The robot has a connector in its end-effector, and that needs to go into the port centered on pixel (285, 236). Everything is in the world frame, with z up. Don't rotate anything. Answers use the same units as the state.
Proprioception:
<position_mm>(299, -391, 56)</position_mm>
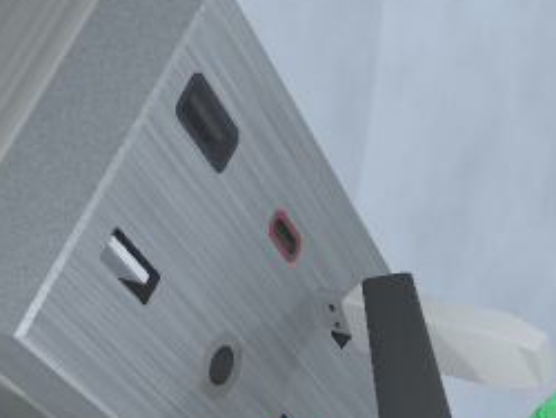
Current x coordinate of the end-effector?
299 mm
